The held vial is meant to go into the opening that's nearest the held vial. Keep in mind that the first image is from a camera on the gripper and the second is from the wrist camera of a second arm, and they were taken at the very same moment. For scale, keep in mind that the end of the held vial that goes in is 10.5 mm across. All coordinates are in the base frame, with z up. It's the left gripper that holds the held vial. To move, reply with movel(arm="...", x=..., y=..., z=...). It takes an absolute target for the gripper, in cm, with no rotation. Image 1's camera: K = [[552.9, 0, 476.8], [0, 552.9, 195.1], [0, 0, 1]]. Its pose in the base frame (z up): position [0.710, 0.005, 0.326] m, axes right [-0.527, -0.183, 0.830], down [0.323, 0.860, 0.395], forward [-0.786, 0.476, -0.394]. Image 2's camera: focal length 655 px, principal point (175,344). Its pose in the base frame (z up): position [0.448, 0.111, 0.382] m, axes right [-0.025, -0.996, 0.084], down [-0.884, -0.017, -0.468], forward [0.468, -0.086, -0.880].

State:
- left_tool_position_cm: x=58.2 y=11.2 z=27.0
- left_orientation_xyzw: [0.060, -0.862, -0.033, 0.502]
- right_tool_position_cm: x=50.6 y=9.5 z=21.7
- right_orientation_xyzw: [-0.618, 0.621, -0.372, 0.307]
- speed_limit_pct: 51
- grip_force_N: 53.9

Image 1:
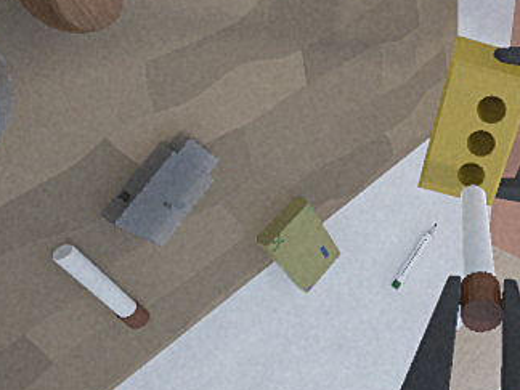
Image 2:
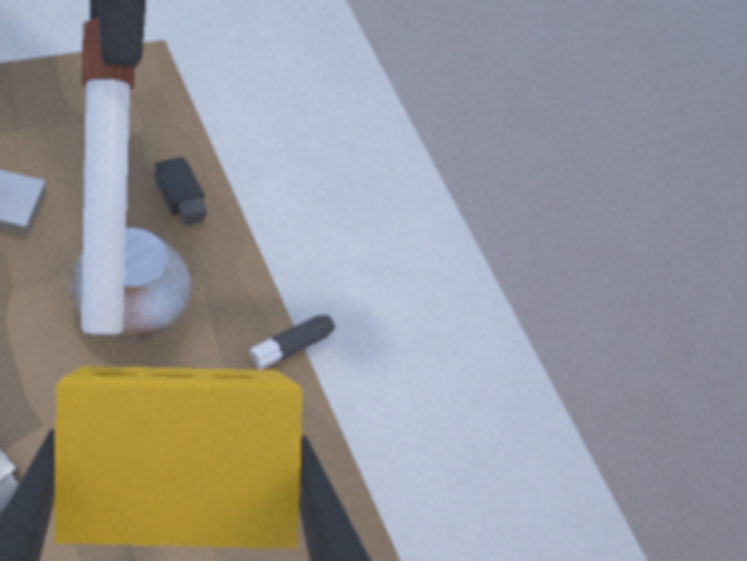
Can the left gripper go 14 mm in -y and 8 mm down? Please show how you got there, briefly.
Now at x=58.2 y=11.2 z=27.0
Move by x=0.0 y=-1.4 z=-0.8
x: 58.2 + 0.0 = 58.2
y: 11.2 - 1.4 = 9.8
z: 27.0 - 0.8 = 26.2
Answer: movel(arm="left", x=58.2, y=9.8, z=26.2)
